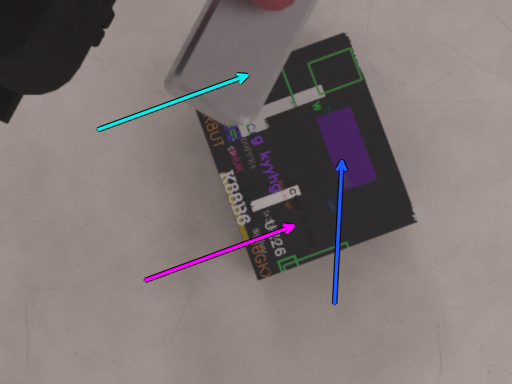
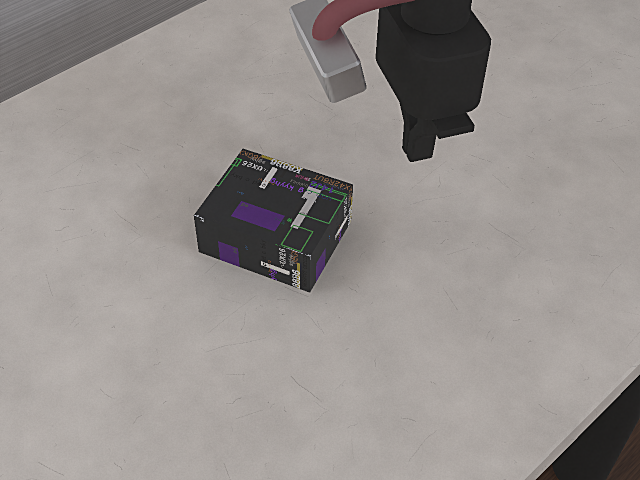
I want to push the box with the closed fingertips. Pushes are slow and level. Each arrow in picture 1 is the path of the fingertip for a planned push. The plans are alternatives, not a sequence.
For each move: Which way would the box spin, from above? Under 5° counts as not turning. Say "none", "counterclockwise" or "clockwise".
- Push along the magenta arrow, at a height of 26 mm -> counterclockwise
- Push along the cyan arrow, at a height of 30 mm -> clockwise
